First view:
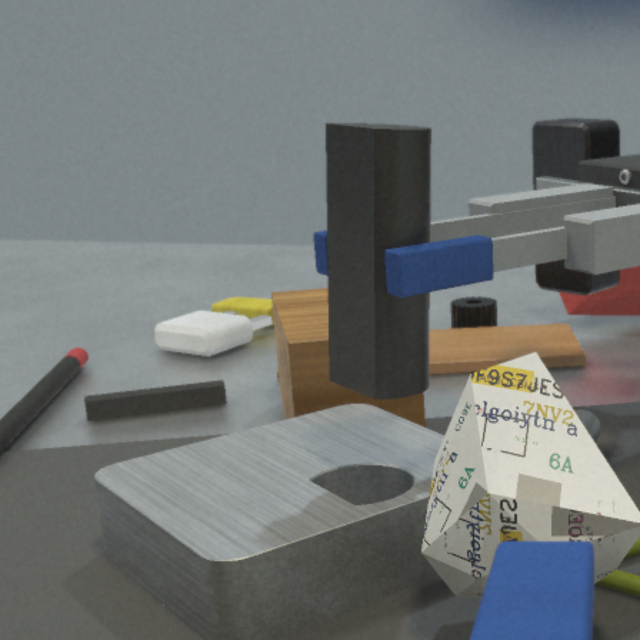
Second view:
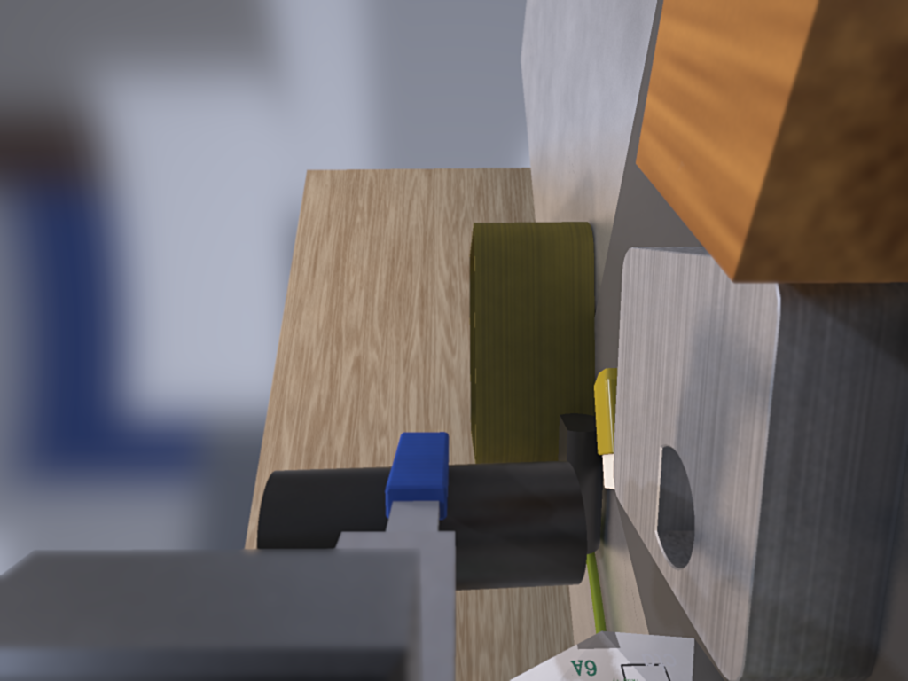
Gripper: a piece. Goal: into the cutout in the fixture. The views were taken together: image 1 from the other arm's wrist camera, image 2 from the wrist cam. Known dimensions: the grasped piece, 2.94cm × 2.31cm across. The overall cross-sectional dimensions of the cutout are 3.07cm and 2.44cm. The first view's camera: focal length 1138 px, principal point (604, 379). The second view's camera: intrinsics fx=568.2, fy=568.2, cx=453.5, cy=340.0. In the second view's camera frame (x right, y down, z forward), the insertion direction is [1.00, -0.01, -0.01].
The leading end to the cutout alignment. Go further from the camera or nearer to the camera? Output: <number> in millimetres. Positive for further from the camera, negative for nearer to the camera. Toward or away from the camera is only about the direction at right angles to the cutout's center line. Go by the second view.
+7
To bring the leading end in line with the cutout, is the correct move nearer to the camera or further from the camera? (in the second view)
further
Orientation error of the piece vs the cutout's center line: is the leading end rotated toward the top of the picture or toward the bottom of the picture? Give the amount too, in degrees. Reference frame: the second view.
up, 2 deg
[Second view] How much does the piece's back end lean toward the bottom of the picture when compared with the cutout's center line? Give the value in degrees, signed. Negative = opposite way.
+2
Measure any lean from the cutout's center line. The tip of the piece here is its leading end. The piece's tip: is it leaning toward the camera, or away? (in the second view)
away
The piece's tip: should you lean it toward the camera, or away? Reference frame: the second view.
toward
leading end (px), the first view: (377, 385)
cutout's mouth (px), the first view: (359, 483)
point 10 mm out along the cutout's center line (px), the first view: (357, 450)
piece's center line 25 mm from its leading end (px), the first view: (376, 299)
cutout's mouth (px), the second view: (669, 505)
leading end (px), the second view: (569, 520)
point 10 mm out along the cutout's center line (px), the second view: (631, 505)
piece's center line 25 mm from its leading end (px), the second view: (469, 524)
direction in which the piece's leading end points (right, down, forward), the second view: [1.00, -0.02, 0.06]
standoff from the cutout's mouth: 28 mm
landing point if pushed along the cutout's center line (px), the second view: (681, 520)
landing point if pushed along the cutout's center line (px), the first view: (383, 475)
